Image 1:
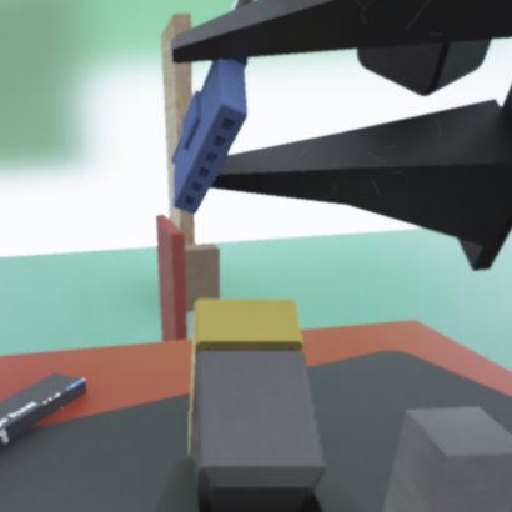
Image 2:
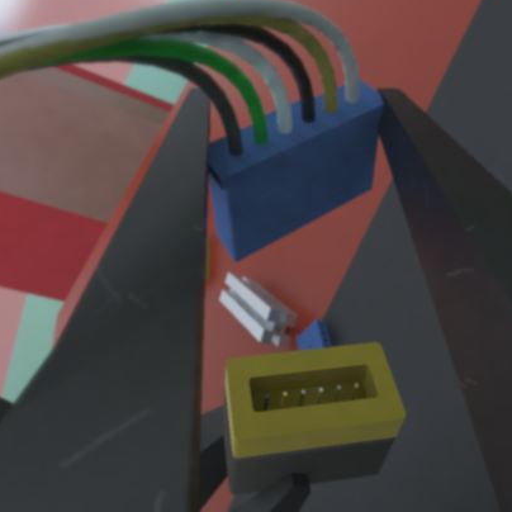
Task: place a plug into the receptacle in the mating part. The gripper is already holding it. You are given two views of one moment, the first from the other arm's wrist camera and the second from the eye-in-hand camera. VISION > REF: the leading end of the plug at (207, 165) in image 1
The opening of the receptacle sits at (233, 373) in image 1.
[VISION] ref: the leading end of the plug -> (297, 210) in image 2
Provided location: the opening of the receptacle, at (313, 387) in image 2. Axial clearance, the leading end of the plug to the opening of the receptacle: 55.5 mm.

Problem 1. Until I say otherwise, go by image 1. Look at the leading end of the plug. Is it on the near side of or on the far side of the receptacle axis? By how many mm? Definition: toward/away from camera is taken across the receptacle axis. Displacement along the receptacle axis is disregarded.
near side, 9 mm

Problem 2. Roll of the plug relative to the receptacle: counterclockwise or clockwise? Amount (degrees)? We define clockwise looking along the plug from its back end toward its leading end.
counterclockwise, 22 degrees

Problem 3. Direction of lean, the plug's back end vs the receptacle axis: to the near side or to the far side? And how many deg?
near side, 6 degrees

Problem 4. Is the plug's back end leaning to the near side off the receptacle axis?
yes

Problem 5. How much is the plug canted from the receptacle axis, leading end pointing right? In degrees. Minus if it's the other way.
-2

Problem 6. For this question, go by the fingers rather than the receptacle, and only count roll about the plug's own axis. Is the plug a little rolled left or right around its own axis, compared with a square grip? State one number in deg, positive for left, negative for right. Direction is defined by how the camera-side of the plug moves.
-28
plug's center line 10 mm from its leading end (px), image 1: (206, 137)
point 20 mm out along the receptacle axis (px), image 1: (228, 300)
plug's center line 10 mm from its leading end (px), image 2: (297, 170)
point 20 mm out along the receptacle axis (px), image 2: (324, 339)
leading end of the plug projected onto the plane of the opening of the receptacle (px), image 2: (271, 374)
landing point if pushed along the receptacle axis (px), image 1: (217, 342)
